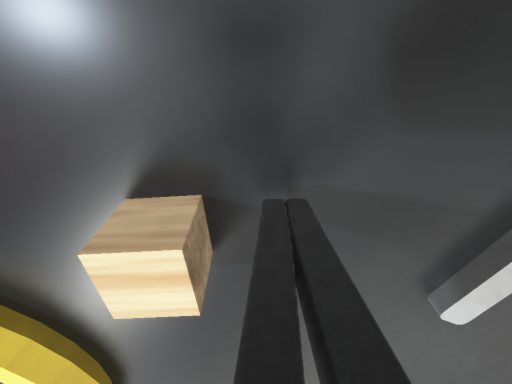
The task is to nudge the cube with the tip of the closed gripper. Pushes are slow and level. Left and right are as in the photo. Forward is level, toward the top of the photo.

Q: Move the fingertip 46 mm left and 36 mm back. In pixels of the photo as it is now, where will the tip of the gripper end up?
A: [175, 281]

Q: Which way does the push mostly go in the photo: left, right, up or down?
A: left

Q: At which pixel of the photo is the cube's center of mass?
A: [160, 253]

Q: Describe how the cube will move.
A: It slides, and turns clockwise by about 40° (seen from above).
